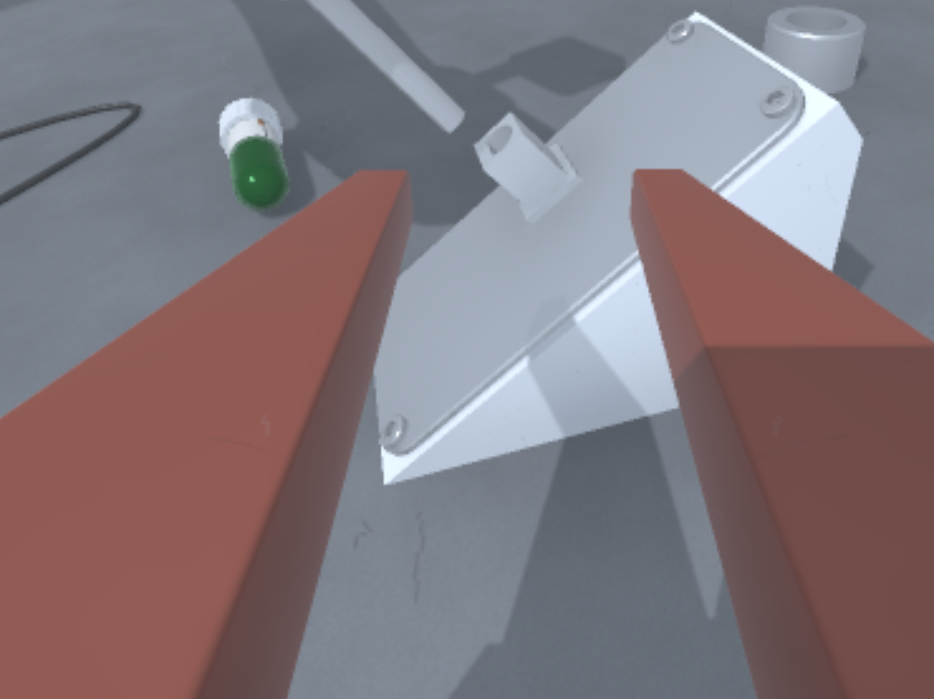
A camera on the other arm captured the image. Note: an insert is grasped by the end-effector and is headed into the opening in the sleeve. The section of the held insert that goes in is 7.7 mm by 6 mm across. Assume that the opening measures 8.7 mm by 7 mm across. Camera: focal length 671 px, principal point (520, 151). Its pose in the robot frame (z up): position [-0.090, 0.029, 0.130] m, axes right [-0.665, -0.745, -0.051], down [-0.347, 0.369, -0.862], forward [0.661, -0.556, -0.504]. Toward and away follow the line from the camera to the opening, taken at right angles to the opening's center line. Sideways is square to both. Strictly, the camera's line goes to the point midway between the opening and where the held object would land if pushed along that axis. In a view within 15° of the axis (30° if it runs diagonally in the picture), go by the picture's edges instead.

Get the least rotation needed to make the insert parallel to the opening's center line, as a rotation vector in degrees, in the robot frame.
[-4, -6, 5]

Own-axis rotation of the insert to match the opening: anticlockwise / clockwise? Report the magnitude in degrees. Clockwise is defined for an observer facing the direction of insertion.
Hard to tell from this view: probably between 35° clockwise and 1° clockwise. A closer look or another angle would help.

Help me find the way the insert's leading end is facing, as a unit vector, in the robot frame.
[-0.41, -0.46, -0.79]

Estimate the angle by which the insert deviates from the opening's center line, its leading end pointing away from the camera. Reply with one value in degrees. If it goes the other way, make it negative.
-9

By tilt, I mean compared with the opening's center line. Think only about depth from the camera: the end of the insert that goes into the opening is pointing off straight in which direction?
Toward the camera

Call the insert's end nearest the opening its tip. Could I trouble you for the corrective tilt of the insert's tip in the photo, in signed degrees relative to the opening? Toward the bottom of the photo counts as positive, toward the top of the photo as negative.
-3°

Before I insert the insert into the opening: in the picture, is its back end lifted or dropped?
Lifted

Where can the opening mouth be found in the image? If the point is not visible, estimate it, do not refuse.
(497, 140)

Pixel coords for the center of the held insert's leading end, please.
(452, 123)

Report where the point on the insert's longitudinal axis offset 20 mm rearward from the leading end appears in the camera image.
(385, 60)

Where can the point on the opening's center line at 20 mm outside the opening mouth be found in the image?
(436, 85)

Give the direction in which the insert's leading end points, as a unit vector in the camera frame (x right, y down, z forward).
[0.66, 0.65, 0.38]

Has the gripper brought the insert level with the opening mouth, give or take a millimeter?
No

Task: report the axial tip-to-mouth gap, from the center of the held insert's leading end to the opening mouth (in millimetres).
10.8 mm

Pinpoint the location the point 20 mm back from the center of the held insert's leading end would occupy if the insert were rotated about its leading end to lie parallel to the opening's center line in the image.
(385, 65)
